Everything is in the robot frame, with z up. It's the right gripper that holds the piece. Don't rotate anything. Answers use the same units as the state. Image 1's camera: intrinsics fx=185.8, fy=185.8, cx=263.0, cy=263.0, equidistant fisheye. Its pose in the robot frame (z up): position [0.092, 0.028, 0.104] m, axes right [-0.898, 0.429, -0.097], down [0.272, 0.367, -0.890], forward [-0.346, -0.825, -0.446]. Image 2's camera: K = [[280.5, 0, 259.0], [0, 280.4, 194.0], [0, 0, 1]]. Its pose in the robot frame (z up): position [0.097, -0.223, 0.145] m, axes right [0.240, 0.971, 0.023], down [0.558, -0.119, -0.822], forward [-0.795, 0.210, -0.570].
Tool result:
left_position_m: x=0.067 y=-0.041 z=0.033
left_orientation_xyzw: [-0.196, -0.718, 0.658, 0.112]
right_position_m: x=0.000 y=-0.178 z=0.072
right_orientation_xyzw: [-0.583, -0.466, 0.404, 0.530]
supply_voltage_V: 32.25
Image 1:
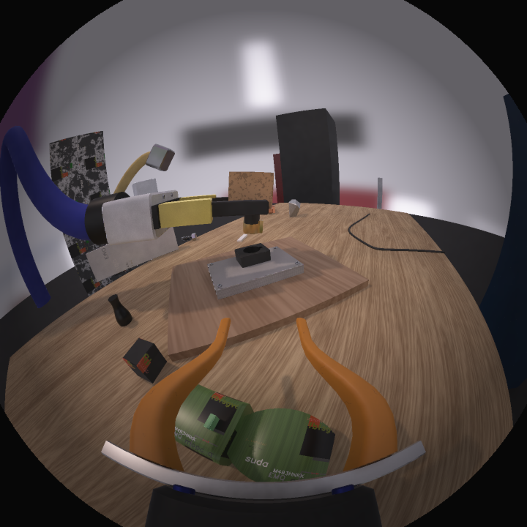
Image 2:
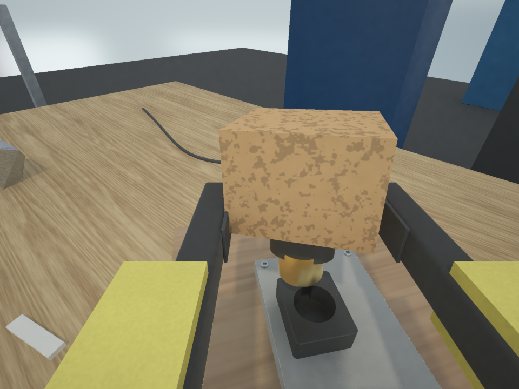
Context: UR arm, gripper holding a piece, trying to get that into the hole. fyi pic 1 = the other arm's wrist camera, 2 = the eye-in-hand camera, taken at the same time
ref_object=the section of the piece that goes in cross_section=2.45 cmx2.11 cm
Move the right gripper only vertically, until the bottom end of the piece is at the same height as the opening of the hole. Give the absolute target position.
x=0.000 y=-0.178 z=0.052
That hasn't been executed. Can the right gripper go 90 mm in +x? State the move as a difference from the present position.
x=0.090 y=0.000 z=0.000
